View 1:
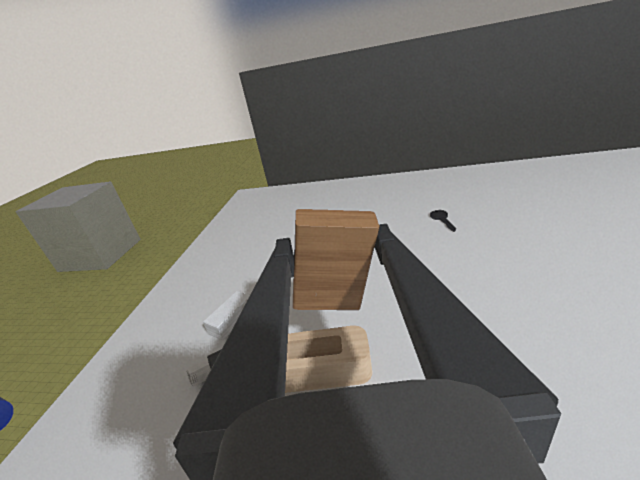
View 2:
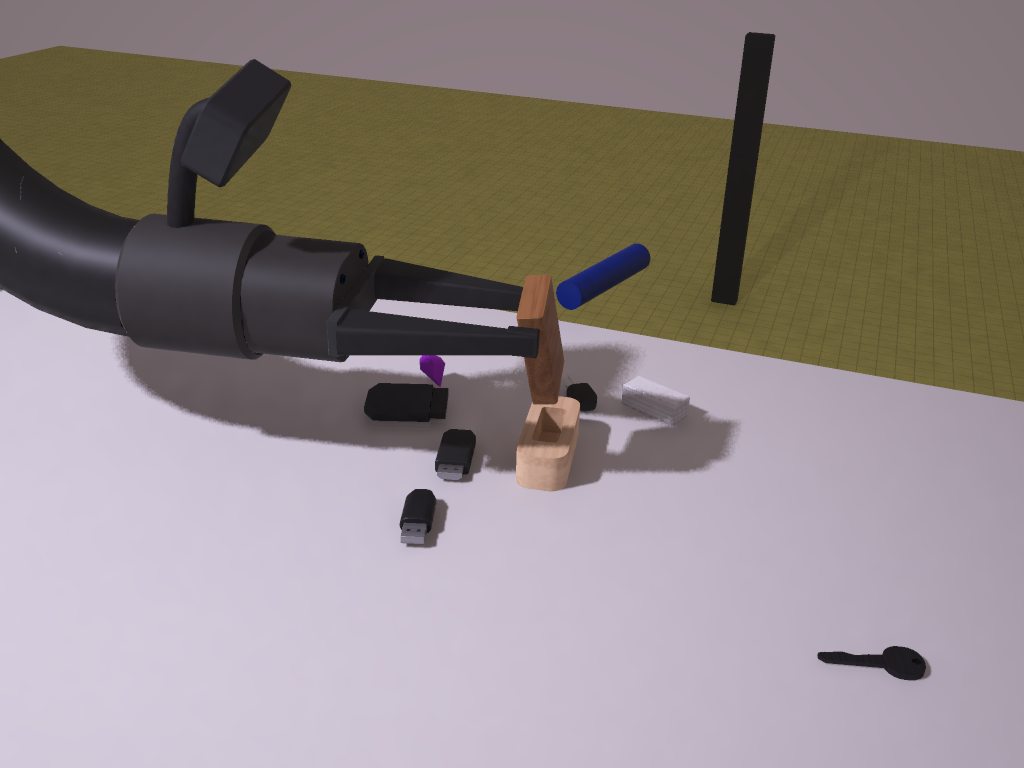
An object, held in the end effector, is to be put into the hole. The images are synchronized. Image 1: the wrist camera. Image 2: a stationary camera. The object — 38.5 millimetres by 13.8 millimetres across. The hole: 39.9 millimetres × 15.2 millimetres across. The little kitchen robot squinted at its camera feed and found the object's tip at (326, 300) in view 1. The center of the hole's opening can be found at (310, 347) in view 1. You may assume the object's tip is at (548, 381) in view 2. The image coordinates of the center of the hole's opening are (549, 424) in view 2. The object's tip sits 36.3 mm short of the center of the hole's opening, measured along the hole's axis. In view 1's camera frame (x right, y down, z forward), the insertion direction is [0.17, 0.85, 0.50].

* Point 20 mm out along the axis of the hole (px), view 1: (304, 324)
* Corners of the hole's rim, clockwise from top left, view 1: (280, 342), (340, 334), (342, 353), (278, 361)
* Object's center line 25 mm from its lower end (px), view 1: (330, 269)
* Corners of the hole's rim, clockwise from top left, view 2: (542, 406), (567, 409), (557, 443), (531, 440)
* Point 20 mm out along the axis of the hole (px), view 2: (551, 394)
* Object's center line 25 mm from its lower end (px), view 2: (542, 345)
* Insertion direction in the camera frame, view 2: [-0.03, 0.88, 0.47]
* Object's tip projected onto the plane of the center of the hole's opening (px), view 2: (545, 437)
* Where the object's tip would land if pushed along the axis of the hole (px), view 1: (335, 344)

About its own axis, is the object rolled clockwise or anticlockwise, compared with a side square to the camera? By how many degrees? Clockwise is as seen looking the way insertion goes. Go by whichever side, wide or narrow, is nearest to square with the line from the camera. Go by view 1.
9° anticlockwise

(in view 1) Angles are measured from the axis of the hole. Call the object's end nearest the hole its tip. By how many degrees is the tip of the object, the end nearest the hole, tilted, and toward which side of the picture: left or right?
12° to the left

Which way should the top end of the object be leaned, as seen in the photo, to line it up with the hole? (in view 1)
Left

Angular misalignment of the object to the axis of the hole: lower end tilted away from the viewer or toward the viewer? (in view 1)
Away

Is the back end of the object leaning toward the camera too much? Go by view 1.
Yes

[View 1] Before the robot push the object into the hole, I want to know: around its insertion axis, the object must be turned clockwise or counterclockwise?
Clockwise

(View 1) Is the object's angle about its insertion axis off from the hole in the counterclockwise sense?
Yes.

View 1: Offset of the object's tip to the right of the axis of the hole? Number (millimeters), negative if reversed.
16

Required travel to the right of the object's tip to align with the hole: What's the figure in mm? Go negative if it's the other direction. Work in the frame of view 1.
-16

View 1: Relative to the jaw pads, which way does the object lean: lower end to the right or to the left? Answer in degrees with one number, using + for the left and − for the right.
12

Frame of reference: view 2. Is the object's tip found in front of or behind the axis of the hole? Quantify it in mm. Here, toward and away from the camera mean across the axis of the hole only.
16 mm in front

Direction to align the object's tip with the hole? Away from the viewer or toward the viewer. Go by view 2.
Away
